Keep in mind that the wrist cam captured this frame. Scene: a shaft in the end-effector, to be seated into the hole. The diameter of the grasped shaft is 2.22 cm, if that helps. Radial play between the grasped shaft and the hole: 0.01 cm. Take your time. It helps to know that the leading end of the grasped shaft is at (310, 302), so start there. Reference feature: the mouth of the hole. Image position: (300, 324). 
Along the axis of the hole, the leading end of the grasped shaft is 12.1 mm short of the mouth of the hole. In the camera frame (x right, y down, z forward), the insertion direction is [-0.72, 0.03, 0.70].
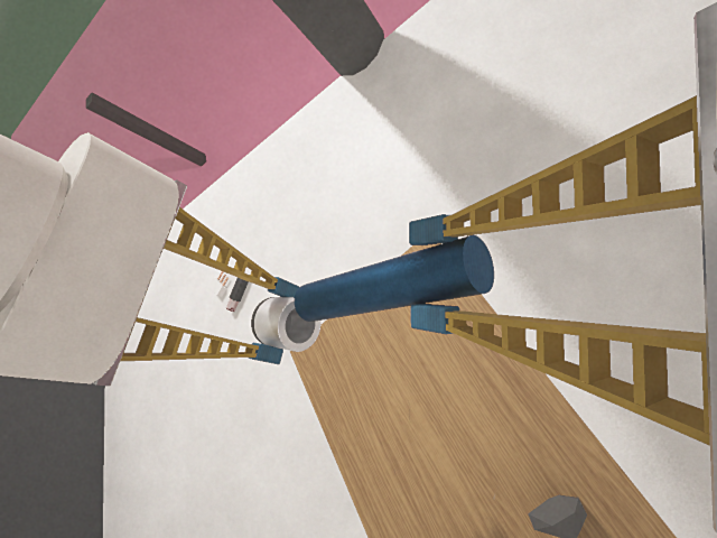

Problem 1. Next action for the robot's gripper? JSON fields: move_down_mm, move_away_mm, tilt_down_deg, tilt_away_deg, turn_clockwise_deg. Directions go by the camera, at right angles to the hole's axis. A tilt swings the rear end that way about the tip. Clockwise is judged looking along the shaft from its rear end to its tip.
{"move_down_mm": 13.6, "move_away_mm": 4.2, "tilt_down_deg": 9, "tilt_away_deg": 4, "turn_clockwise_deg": 0}
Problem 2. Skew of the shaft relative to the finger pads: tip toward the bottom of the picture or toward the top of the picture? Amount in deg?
10° down
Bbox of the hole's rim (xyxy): [285, 306, 315, 343]
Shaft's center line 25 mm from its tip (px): (337, 296)
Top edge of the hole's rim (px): (302, 306)
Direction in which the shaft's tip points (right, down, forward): [-0.68, 0.20, 0.71]
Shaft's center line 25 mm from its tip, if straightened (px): (339, 304)
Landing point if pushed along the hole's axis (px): (297, 301)
